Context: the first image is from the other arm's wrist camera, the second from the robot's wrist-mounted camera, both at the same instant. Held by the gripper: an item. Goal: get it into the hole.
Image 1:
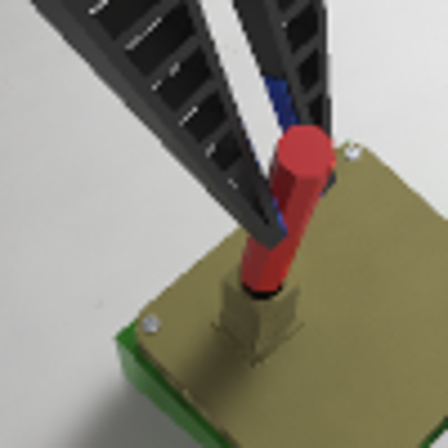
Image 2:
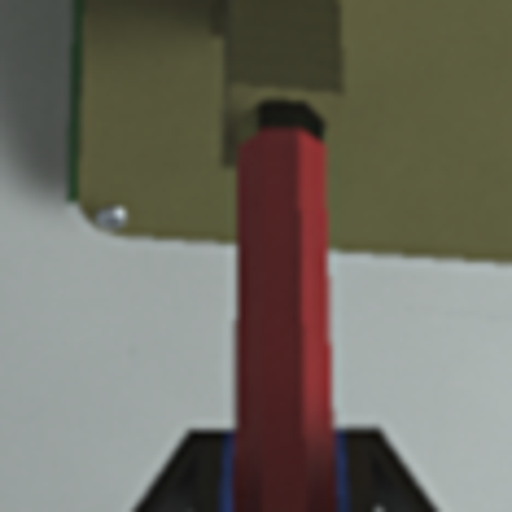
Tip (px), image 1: [262, 270]
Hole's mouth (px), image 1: [262, 279]
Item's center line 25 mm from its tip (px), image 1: [276, 232]
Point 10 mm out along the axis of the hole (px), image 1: [264, 262]
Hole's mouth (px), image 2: [281, 131]
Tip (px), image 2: [281, 157]
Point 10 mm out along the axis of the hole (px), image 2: [281, 186]
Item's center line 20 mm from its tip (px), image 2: [282, 285]
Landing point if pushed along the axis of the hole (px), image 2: [281, 131]
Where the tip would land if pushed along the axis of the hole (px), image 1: [261, 278]
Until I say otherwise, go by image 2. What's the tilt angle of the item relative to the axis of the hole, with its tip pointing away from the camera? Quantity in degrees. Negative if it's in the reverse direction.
-6
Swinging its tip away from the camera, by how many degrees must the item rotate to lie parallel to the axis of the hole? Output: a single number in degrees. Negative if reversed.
+6
